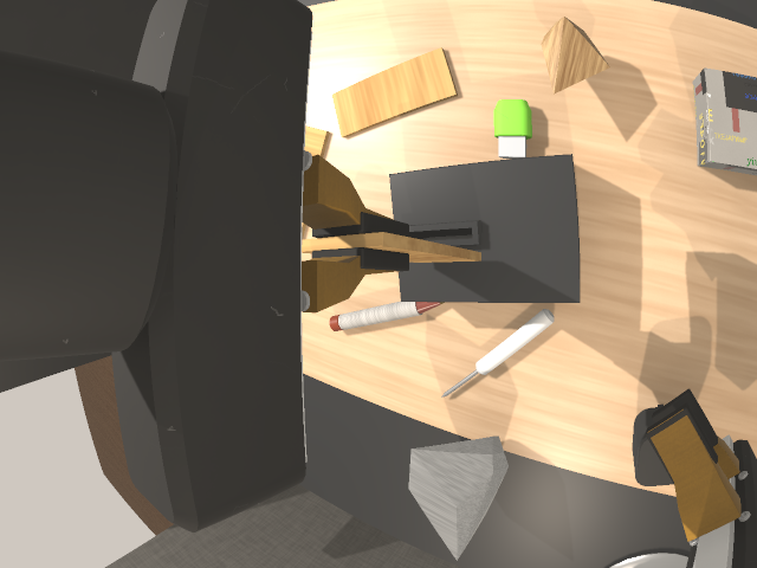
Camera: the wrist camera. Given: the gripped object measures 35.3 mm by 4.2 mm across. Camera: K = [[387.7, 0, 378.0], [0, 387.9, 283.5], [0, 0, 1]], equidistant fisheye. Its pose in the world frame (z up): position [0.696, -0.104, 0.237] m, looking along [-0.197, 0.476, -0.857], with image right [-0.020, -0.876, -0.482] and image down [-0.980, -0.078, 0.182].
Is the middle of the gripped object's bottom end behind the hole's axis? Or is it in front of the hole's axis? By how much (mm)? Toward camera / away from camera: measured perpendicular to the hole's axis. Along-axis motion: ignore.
3.1 mm in front
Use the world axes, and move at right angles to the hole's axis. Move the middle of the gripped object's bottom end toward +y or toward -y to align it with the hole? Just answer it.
+y
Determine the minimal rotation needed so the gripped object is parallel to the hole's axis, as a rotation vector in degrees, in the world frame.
[5, -10, 0]
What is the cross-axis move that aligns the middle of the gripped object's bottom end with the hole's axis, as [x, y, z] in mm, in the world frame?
[11.1, 6.7, 0.0]
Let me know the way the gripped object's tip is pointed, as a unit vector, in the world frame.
[-0.17, -0.09, -0.98]
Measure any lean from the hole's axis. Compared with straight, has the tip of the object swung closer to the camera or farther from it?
closer
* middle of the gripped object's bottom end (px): (448, 257)
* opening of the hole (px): (438, 235)
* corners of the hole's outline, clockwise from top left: (406, 232), (471, 227), (472, 238), (407, 242)
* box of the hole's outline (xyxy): [406, 227, 472, 242]
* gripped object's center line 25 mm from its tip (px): (426, 254)
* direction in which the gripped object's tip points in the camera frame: [0.55, 0.00, 0.83]
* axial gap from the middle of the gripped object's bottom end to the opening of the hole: 3.0 mm
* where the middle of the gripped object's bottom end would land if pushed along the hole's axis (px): (450, 257)
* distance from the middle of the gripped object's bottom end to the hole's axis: 13.0 mm
